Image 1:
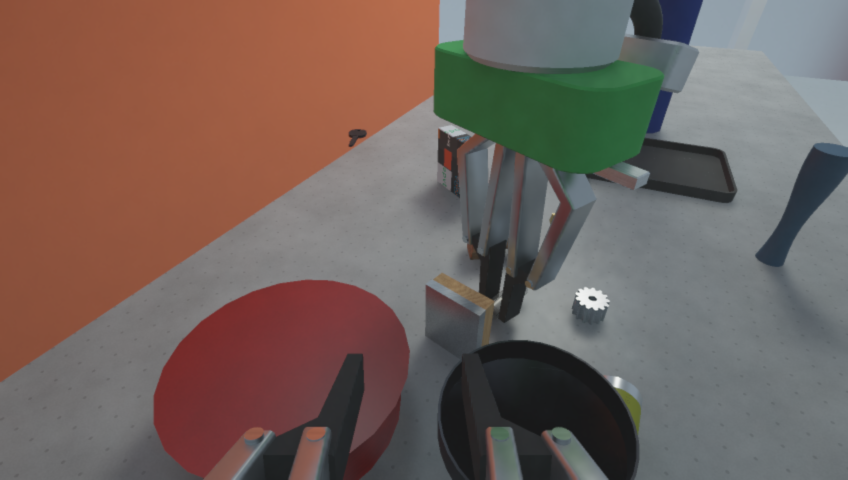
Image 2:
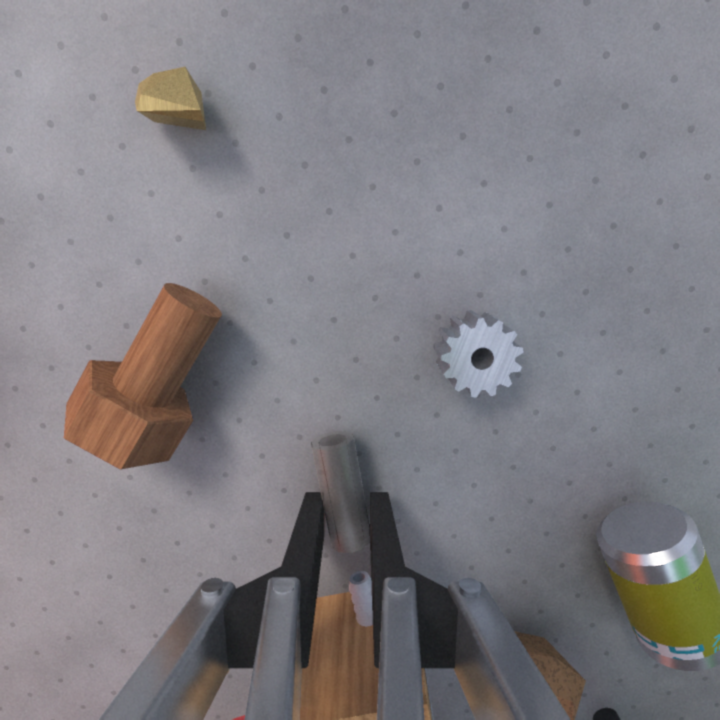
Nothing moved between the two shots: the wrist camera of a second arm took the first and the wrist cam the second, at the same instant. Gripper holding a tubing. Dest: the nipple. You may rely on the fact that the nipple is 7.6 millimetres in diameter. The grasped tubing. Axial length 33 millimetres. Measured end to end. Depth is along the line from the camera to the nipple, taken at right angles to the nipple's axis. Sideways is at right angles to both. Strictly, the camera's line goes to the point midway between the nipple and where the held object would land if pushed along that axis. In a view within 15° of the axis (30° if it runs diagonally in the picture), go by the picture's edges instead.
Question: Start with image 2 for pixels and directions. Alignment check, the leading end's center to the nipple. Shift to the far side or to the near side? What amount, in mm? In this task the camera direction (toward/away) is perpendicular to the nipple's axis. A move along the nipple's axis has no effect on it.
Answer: 4.2 mm to the near side
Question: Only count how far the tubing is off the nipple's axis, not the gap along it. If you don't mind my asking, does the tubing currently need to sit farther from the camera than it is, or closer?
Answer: closer
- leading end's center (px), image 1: x=491, y=311
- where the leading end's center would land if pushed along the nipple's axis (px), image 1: x=483, y=319
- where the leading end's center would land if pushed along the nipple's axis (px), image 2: x=358, y=568
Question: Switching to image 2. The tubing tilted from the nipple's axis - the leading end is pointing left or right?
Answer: left
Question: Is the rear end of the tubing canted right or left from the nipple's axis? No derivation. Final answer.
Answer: right
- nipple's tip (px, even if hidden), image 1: x=483, y=315
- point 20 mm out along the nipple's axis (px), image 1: x=500, y=299
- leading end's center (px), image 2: x=351, y=540
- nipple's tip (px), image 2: x=359, y=577
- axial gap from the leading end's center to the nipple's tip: 10.0 mm
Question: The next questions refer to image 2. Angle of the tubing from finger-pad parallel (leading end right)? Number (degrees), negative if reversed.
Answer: 9
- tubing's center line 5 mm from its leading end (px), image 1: x=496, y=307
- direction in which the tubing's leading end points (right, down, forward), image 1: [-0.70, 0.41, -0.58]
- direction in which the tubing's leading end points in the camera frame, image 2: [0.16, 0.96, 0.24]
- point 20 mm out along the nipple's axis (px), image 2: x=344, y=519
